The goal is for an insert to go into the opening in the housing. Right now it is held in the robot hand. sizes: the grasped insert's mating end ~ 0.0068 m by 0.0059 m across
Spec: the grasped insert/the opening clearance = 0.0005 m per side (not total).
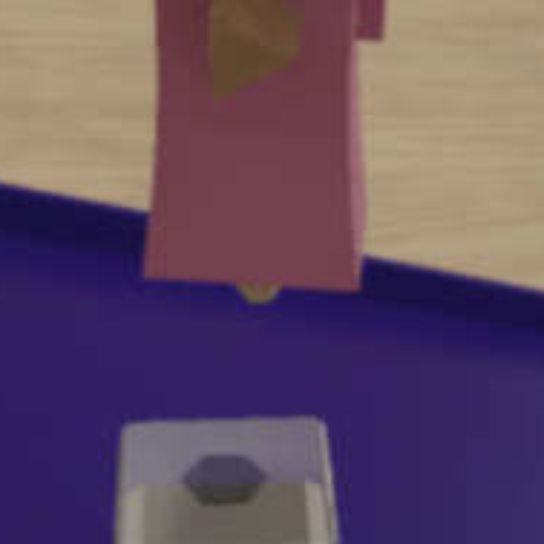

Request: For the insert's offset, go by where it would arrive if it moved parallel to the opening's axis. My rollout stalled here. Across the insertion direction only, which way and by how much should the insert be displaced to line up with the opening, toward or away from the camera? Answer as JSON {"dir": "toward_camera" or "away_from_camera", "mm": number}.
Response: {"dir": "toward_camera", "mm": 13.5}

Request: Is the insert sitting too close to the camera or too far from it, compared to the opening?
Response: Too far

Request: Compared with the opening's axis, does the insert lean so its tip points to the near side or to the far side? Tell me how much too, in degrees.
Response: 1° to the near side

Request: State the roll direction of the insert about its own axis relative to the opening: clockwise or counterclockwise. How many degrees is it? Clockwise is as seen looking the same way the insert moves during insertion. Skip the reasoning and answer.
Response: 9° clockwise

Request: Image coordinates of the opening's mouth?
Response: (224, 479)

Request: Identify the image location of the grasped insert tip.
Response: (258, 295)

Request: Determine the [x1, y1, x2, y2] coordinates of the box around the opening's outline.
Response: [182, 454, 266, 505]

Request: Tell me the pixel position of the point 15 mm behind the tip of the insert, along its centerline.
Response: (260, 143)

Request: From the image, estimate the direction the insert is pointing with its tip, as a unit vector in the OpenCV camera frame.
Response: [0.00, 0.79, 0.61]

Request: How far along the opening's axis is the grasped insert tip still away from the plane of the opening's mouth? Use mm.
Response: 10.6 mm

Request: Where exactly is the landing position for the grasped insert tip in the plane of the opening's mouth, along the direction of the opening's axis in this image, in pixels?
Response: (259, 387)
